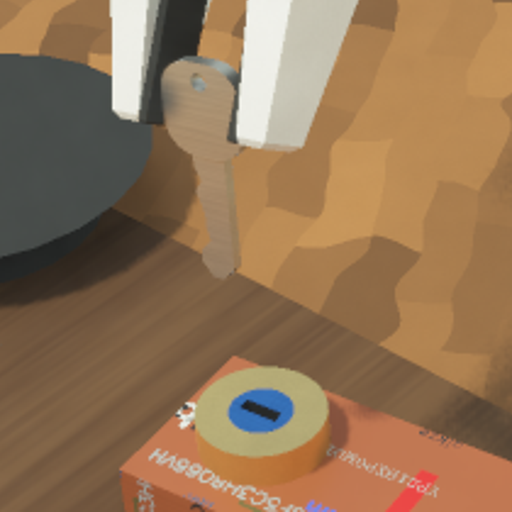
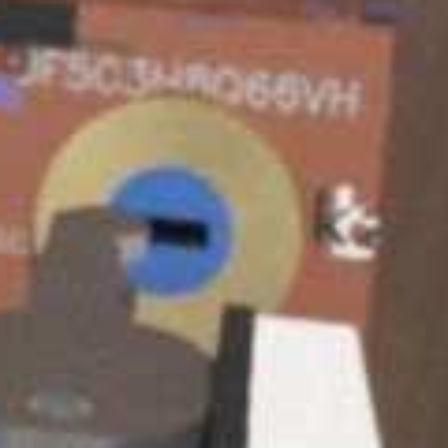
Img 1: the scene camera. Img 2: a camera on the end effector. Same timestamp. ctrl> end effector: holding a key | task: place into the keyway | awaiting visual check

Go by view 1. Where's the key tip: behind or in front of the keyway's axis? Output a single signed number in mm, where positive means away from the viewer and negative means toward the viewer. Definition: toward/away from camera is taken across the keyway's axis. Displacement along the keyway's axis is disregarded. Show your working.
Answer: View 1: tip at [222, 275], keyway at [261, 410]
View 2: tip at [104, 219], keyway at [167, 231]
Let g be the gap along the axis, d the offset away from view 1's camera, and s the offset to the right in view 1
s ≈ -5.1 mm
In view 1 it looks 28.1 mm out along the axis: 0.76 g + 0.65 d = 28.1
In view 2 it looks -5.0 mm across the axis (right is positive): 0.96 d - 0.29 s = -5.0
Solving: g = 42.7 mm, d = -6.7 mm
Answer: -6.7
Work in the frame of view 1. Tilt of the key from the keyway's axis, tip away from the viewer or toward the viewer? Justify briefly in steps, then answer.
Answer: Tip at [222, 275]
30 mm back along its center line: [209, 143]
If it were straight, that would be at [209, 156]
The difference has a component of 15.5 px away from the viewer
At about 2.73 px/mm, that's 15.5 / 2.73 = 5.7 mm
Its tail end leans asin(5.7 / 30) = 11° that way, so its tip points toward the viewer
Answer: Toward
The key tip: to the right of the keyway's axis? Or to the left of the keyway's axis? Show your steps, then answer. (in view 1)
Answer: Tip at [222, 275], keyway at [261, 410]
Gap along the axis ≈ 42.7 mm
Pushed straight in, it lands at [240, 433]
Its miss has a component of 23.1 px to the left
Scale that way ≈ 4.56 px/mm
Offset = 23.1 / 4.56 = 5.1 mm
Answer: Left
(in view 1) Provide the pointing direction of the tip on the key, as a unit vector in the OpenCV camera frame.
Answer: [0.09, 0.95, 0.29]
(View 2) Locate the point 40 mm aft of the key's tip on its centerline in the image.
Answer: [62, 404]
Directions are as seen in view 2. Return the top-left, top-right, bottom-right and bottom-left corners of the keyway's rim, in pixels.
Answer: [126, 213], [210, 222], [207, 250], [124, 240]
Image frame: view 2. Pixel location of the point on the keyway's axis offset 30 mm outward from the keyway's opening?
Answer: [123, 284]
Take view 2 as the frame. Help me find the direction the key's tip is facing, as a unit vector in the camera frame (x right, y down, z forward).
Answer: [0.04, -0.25, 0.97]
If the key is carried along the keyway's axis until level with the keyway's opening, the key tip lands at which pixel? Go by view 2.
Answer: [171, 155]
